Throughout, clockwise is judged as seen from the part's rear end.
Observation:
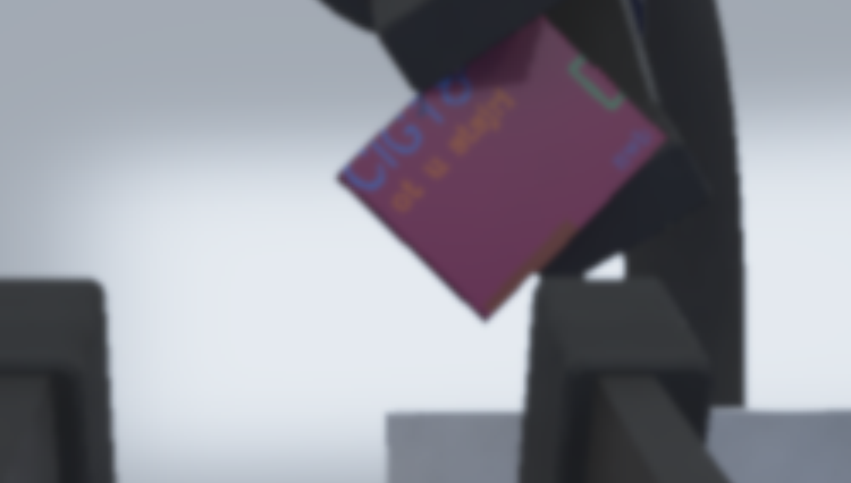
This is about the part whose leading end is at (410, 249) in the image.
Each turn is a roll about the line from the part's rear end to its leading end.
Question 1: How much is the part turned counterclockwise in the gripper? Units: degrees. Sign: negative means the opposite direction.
-26
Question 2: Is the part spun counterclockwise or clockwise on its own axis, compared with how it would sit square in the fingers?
clockwise
